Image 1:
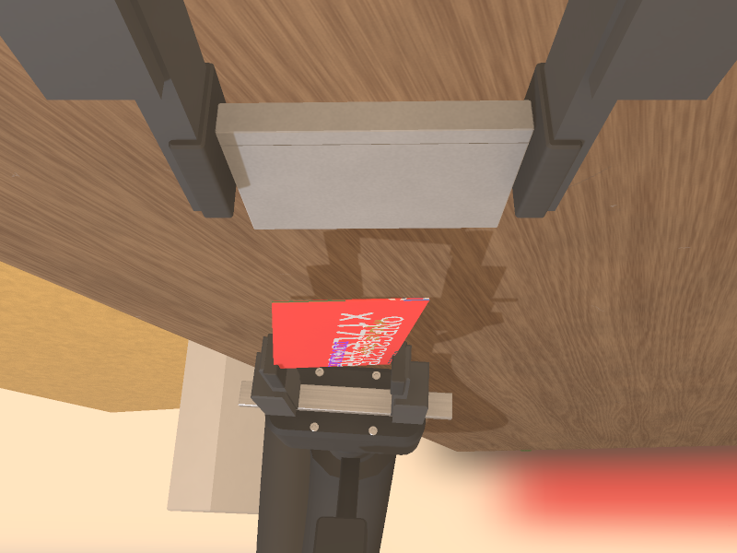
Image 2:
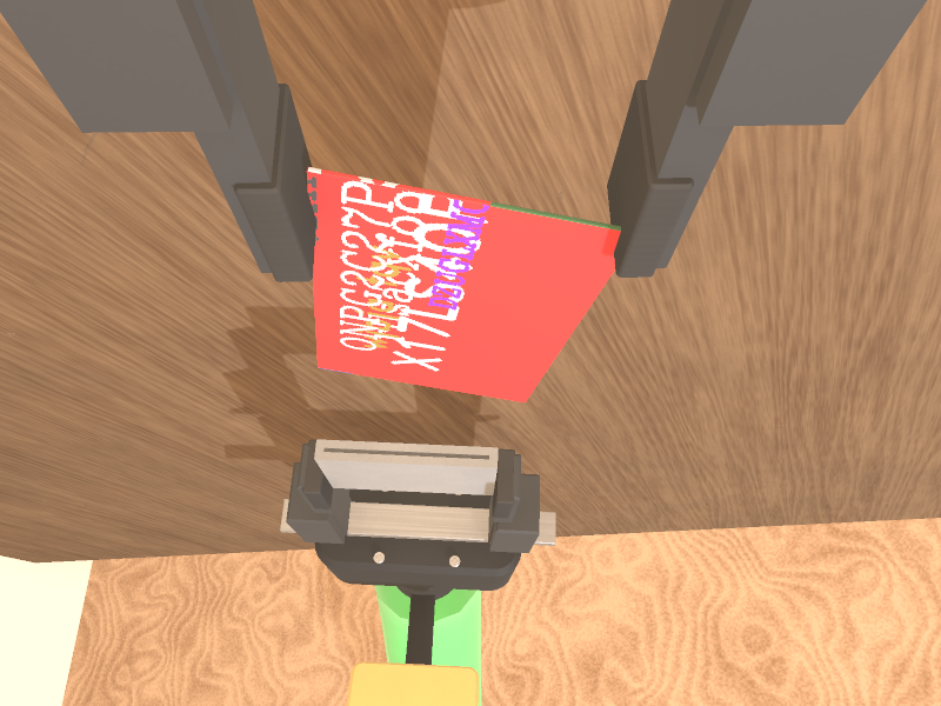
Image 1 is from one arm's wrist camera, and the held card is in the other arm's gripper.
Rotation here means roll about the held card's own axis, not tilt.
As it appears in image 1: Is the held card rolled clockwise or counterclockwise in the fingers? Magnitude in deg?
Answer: 8° counterclockwise
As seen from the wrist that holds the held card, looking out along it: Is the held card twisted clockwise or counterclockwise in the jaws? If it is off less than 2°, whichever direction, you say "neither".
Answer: Clockwise
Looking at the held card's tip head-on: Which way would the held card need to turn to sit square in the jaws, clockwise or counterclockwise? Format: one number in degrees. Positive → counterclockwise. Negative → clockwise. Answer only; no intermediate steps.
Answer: -8
